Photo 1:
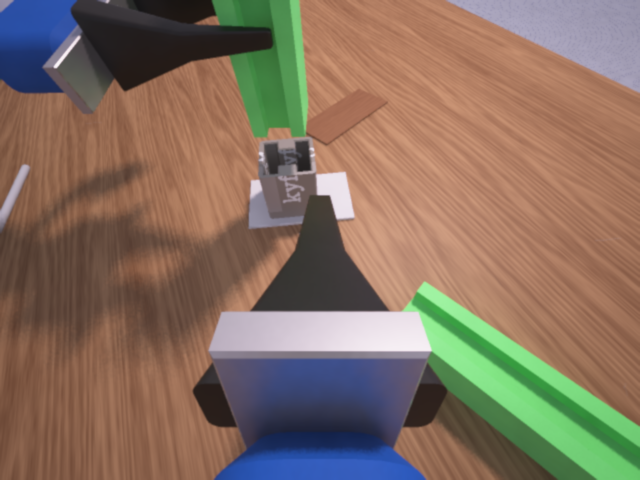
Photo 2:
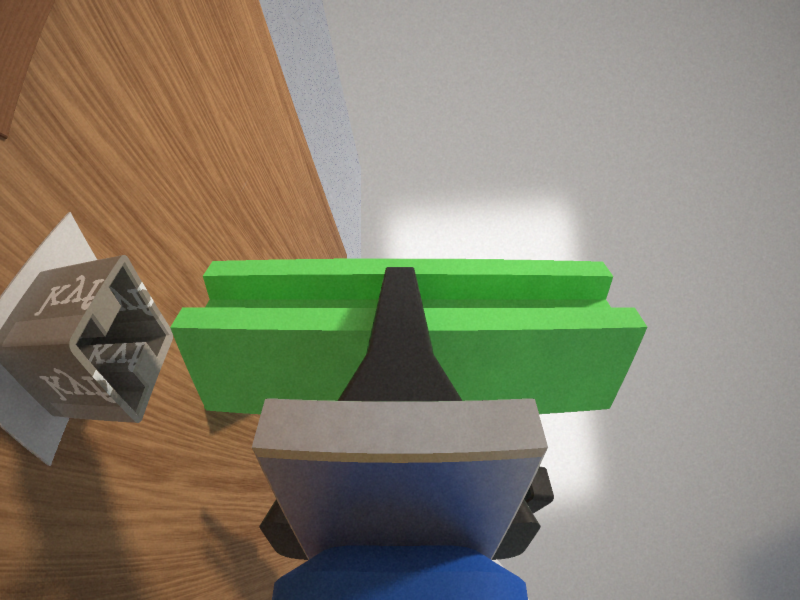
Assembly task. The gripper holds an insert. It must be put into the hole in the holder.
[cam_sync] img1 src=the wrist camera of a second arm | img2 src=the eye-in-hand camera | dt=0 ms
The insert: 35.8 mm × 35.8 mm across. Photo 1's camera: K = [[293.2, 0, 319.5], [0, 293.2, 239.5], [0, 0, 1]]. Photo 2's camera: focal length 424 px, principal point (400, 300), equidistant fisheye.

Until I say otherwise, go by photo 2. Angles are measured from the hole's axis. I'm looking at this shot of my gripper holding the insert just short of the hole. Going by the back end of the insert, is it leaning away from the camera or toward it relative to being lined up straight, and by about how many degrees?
Away from the camera, 3°

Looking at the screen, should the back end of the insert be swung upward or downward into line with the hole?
upward

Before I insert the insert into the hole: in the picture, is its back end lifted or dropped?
Dropped

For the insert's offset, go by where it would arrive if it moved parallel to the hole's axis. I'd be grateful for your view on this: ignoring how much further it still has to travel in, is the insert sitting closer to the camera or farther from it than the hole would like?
farther

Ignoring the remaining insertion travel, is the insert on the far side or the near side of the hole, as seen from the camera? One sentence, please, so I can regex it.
It is on the far side.

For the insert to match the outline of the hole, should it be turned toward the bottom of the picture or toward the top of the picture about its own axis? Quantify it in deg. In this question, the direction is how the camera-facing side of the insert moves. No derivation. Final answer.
Down, 8°
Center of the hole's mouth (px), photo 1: (286, 156)
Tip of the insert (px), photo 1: (282, 119)
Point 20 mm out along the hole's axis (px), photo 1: (283, 135)
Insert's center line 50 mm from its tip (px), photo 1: (268, 46)
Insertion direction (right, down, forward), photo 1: [0.03, 0.57, 0.82]
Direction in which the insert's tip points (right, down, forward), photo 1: [0.04, 0.48, 0.88]
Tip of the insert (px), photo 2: (207, 334)
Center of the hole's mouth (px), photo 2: (128, 339)
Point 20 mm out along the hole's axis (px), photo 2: (171, 336)
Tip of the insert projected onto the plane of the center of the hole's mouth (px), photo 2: (131, 339)
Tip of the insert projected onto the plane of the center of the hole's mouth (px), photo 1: (287, 157)

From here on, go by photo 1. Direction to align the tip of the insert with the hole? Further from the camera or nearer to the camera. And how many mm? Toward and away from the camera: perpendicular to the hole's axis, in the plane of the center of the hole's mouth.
Further, 1 mm

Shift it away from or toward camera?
Away
